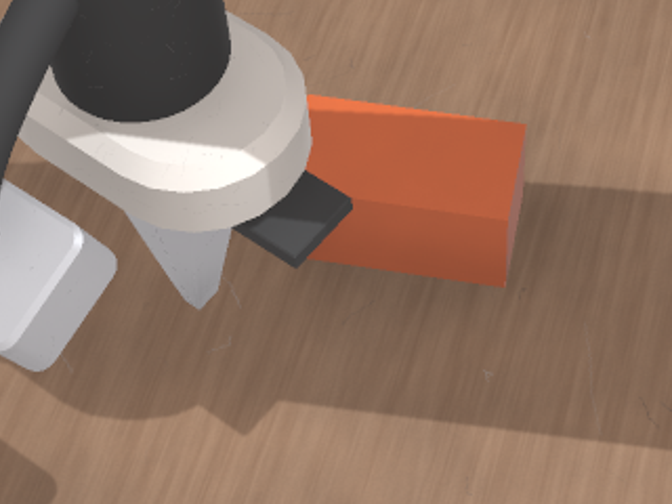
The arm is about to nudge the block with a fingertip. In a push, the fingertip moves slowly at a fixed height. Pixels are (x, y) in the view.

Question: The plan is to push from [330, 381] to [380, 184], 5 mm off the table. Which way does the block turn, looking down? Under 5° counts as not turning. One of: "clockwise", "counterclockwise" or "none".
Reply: clockwise
